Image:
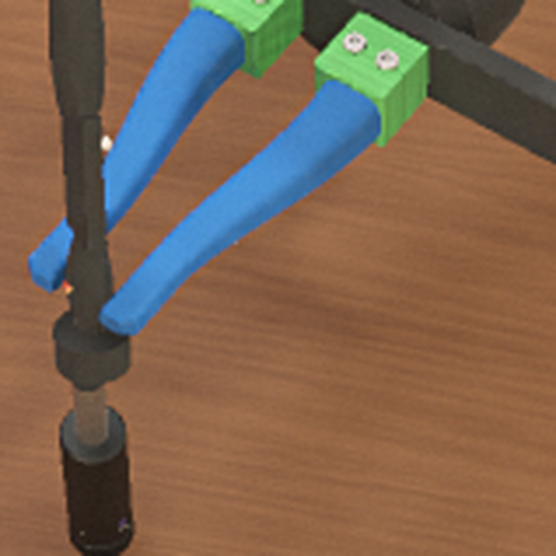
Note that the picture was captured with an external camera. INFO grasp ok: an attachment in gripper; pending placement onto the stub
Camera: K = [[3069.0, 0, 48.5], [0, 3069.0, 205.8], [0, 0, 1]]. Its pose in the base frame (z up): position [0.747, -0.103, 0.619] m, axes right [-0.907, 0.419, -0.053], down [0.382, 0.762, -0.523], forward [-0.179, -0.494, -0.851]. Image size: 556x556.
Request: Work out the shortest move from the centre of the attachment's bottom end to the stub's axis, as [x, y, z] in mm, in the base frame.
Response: [1.5, 0.2, 0.0]
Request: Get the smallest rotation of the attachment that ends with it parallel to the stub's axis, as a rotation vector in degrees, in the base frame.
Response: [-19, 9, 0]
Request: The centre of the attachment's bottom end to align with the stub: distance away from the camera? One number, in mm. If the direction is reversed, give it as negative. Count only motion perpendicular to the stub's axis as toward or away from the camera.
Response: -0.7
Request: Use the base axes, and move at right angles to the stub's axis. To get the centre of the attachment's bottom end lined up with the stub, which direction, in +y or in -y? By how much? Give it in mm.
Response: +y, 0.2 mm
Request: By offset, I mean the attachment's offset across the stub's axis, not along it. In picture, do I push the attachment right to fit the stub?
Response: No
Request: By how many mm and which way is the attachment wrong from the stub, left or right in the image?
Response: 1.4 mm right
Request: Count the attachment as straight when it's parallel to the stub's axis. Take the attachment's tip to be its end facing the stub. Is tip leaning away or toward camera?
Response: toward
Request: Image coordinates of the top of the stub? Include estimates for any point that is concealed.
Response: [87, 376]
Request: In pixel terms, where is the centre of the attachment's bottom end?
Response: [93, 361]
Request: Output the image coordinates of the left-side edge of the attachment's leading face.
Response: [54, 363]
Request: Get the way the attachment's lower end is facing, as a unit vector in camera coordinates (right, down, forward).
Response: [0.05, 0.80, 0.60]
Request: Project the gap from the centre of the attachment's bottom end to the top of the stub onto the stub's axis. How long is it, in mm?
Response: 5.0 mm
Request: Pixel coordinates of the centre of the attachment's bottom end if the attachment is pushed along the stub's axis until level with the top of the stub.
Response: [94, 373]
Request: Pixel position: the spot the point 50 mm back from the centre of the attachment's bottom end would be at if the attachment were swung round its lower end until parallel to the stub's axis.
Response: [82, 233]
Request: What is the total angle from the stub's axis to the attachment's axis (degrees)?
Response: 21.5 degrees
